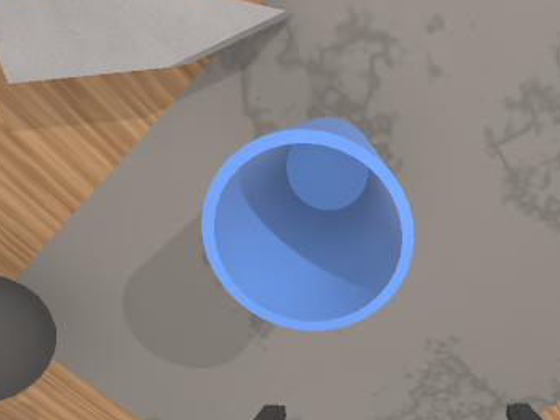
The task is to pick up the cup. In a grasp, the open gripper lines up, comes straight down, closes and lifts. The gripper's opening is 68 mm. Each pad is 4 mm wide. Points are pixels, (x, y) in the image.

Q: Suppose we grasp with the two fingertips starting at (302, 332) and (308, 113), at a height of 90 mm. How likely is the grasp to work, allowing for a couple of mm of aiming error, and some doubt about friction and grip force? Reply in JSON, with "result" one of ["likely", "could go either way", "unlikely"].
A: {"result": "could go either way"}
